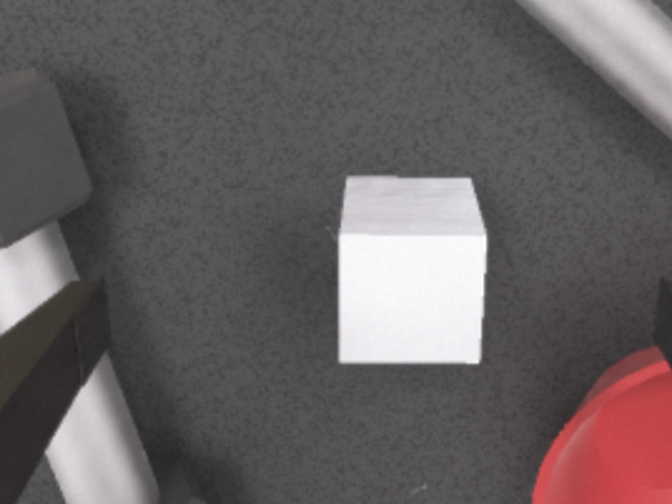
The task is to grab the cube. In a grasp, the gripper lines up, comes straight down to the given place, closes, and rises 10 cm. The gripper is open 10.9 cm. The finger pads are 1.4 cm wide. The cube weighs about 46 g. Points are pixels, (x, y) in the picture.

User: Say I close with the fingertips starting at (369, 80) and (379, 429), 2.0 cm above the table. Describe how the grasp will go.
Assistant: It's held firmly, and lifts cleanly.
